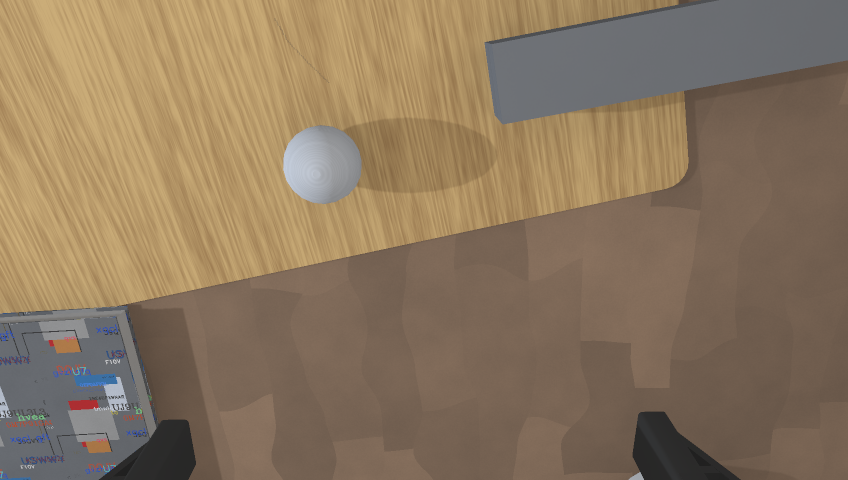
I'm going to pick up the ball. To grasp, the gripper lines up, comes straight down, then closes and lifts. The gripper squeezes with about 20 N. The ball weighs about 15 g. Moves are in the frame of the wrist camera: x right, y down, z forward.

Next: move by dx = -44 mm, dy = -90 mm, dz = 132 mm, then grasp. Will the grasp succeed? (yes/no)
yes

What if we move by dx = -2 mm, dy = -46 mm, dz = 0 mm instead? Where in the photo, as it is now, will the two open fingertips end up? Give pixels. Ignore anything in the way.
(187, 252) and (628, 246)

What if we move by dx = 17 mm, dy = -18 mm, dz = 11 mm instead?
(273, 357) and (681, 351)
